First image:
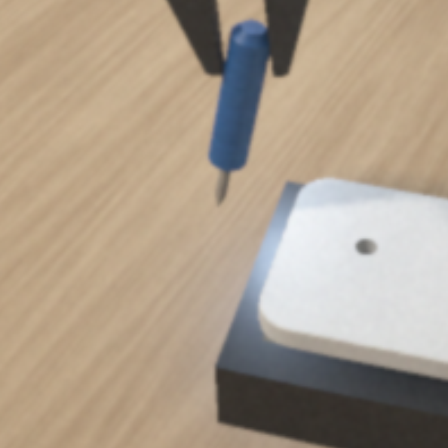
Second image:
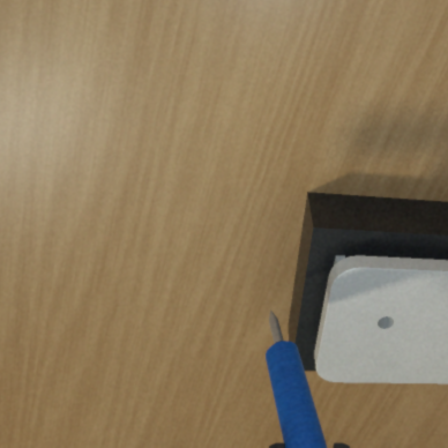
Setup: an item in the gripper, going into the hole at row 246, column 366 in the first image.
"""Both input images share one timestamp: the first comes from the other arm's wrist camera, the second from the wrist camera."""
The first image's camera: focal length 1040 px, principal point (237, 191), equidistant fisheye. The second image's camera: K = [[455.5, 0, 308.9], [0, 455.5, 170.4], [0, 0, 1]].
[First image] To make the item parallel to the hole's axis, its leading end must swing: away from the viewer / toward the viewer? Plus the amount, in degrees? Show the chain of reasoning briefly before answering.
If it were straight, the item would be seen about 47° from end-on
It's seen about 45° from end-on
Its rear end leans 47 - 45 = 2° toward the viewer, so its leading end points away from the viewer
Answer: Toward, 2°
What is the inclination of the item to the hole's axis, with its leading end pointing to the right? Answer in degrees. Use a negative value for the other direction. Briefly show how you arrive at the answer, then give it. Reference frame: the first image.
Leading end at (218, 206)
50 mm back along its center line: (250, 40)
If it were straight, that would be at (210, 32)
The difference has a component of 40.4 px to the right
At about 4.76 px/mm, that's 40.4 / 4.76 = 8.5 mm
Its rear end leans asin(8.5 / 50) = 10° that way, so its leading end points to the left
Answer: -10
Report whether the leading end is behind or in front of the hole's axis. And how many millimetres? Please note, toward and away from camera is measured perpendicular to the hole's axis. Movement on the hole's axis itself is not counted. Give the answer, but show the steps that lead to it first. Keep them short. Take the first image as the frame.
The first image: leading end at (218, 206), hole at (366, 246)
The second image: leading end at (270, 310), hole at (385, 322)
Let g be the gap along the axis, d the offset away from the first image's camera, and s the offset to the right in the first image
s ≈ -35.3 mm
In the first image it looks 6.2 mm out along the axis: 0.7 g + 0.71 d + 0.07 s = 6.2
In the second image it looks -12.5 mm out along the axis: 0.74 g - 0.66 d + 0.13 s = -12.5
Solving: g = 0.1 mm, d = 12.1 mm
Answer: Behind, 12.1 mm
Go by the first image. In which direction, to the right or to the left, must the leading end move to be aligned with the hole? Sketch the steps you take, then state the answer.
Leading end at (218, 206), hole at (366, 246)
Gap along the axis ≈ 0.2 mm
Pushed straight in, it lands at (218, 207)
Its miss has a component of 149.3 px to the left
Scale that way ≈ 4.23 px/mm
Offset = 149.3 / 4.23 = 35.3 mm
Answer: Right
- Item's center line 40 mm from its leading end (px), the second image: (302, 435)
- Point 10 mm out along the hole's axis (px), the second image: (393, 347)
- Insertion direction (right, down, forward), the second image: [-0.09, -0.46, 0.88]
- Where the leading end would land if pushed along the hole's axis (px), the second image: (270, 310)
